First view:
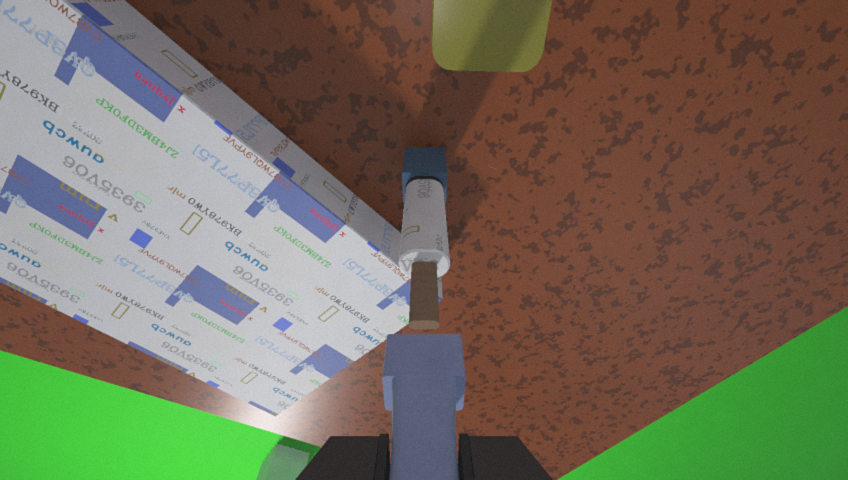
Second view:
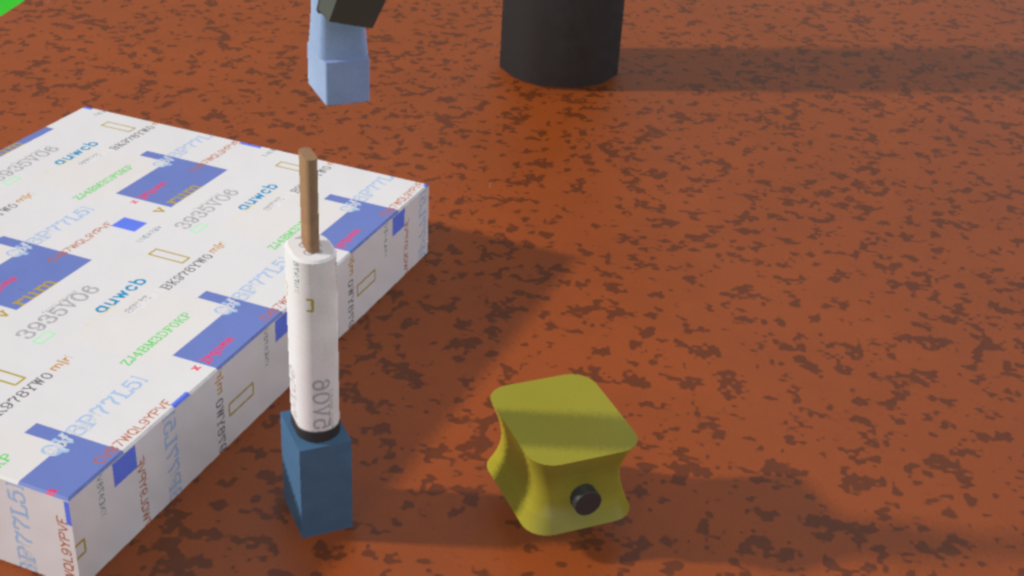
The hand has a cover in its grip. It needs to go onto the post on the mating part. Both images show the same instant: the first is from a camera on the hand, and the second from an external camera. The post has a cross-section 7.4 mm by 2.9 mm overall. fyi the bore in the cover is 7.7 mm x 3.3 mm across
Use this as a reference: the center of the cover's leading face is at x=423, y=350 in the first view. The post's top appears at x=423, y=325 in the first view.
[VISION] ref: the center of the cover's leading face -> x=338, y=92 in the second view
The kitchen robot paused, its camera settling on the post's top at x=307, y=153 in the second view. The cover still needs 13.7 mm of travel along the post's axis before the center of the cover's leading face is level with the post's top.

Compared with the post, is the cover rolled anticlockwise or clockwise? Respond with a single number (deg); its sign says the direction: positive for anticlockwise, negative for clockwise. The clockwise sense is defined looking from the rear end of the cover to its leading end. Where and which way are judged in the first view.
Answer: 0
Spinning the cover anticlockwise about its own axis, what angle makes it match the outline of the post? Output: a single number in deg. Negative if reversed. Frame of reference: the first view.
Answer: 0
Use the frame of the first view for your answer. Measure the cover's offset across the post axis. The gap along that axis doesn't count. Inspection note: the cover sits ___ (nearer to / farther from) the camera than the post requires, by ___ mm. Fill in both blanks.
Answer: Nearer to, 7.3 mm
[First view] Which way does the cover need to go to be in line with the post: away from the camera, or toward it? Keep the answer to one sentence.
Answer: It needs to go away from the camera.
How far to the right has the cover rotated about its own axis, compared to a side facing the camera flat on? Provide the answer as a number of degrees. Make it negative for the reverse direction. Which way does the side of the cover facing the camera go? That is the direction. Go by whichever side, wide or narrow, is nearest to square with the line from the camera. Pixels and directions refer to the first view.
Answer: 0
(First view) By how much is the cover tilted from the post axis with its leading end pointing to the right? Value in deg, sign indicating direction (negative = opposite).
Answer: 0
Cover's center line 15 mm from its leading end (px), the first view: x=423, y=421
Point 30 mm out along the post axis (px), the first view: x=423, y=452
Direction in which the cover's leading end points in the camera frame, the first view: [0.00, -0.55, 0.83]
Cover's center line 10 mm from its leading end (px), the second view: x=338, y=48
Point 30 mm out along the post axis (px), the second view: x=304, y=23
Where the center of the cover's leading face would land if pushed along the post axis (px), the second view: x=339, y=149
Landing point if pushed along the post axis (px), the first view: x=424, y=302
